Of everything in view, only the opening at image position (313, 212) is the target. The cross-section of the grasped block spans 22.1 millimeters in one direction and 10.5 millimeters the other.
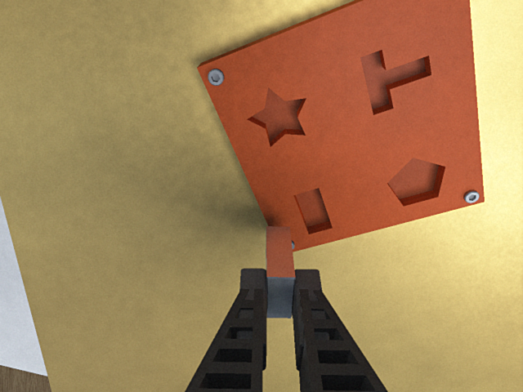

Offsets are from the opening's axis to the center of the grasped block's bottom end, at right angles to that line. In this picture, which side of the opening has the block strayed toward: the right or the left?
It has strayed toward the left.

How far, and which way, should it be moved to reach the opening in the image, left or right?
18 mm right

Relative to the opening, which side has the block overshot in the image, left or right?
Left

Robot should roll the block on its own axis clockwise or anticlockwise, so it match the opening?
anticlockwise

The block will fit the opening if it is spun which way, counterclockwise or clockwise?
counterclockwise

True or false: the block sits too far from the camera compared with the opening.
True

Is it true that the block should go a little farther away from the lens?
No

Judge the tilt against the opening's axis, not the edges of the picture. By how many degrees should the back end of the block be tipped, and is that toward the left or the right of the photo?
2°, toward the left.
